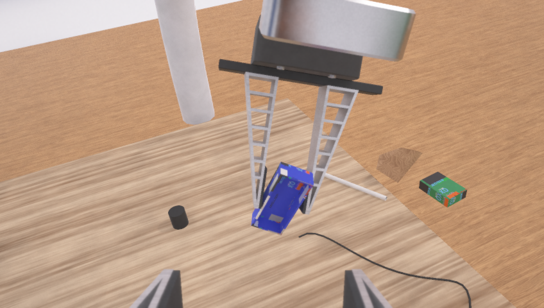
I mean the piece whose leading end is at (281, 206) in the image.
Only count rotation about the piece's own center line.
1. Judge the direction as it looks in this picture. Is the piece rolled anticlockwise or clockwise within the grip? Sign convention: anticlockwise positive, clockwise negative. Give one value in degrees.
-12
